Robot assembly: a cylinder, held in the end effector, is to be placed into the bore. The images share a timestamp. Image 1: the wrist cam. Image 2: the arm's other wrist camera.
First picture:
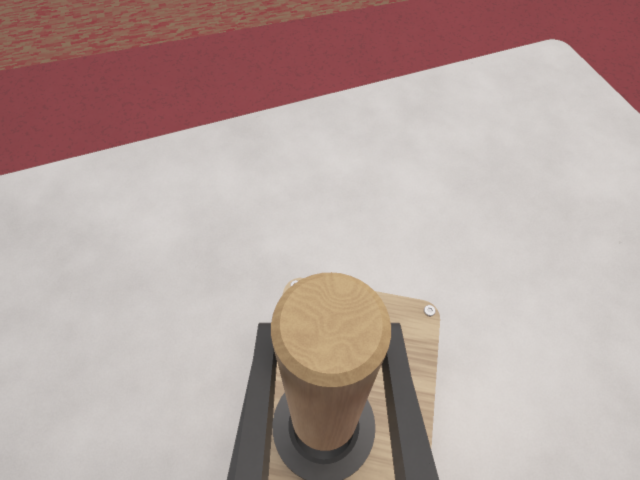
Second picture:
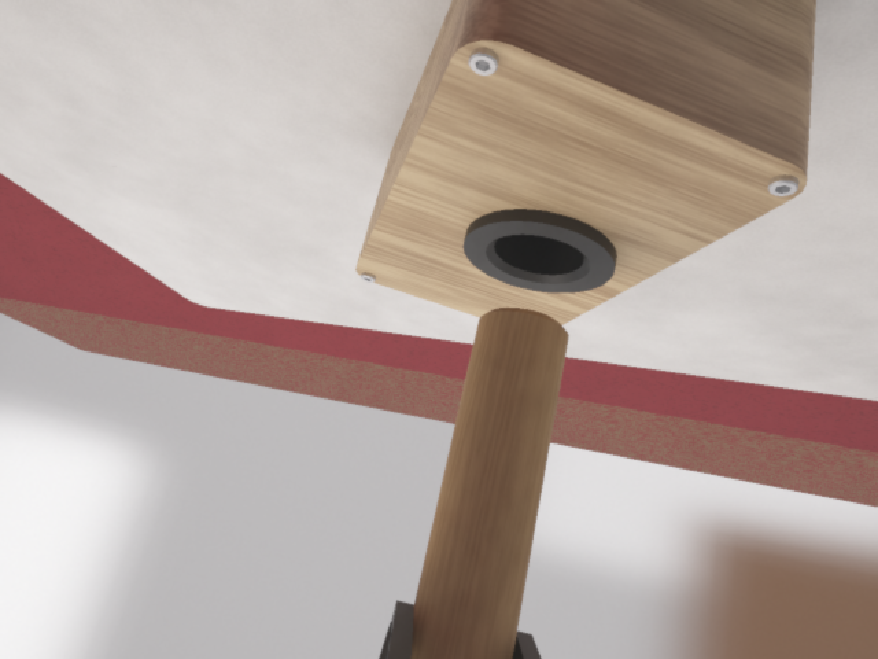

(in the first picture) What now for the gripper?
It's lined up and straight, so guide it straight in.
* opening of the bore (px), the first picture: [323, 424]
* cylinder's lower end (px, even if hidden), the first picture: [324, 415]
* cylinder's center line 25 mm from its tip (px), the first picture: [325, 401]
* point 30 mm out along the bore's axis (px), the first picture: [324, 409]
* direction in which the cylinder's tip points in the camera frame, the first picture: [0.00, 0.53, 0.85]
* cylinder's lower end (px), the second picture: [524, 322]
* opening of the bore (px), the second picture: [537, 260]
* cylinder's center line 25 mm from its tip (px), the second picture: [506, 411]
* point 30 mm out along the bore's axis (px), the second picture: [516, 360]
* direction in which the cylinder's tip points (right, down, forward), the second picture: [0.23, -0.92, 0.32]
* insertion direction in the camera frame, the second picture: [0.23, -0.92, 0.32]
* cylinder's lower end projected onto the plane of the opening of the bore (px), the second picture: [537, 260]
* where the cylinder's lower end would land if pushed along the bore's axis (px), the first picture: [323, 424]
